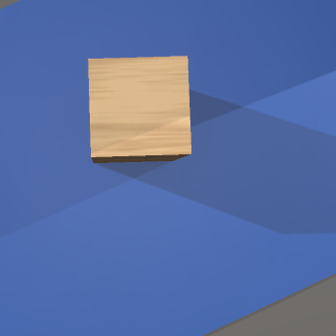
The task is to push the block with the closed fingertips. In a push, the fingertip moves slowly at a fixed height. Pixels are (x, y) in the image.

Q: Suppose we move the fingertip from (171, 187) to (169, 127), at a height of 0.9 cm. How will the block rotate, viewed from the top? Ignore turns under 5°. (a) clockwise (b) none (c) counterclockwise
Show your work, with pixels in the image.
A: In the image, it goes mostly up.
The center of mass is at (135, 115). Projected to the push's height, it's at (132, 121).
The push's line passes right of the center of mass.
Pushing up, right of the center of mass, turns it counterclockwise.
Answer: c
